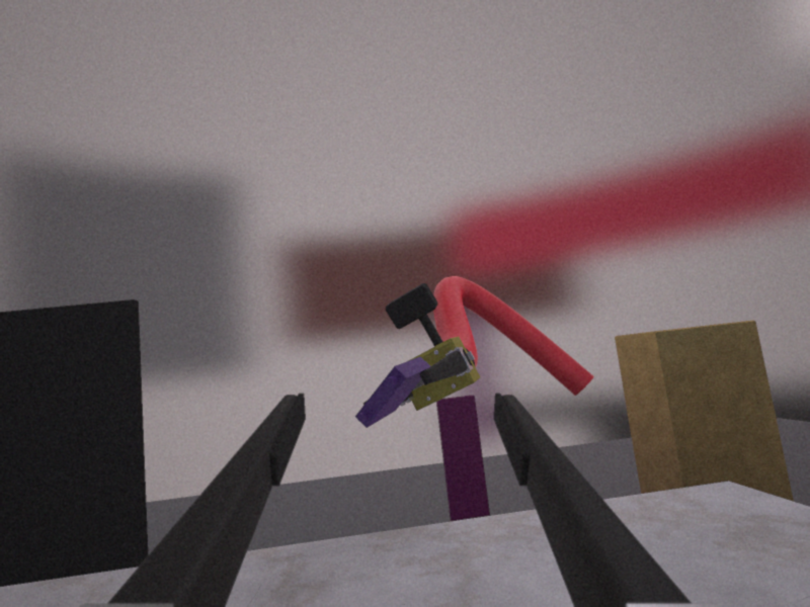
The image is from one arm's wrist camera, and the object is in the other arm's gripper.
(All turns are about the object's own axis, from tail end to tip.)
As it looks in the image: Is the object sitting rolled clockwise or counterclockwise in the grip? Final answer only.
counterclockwise
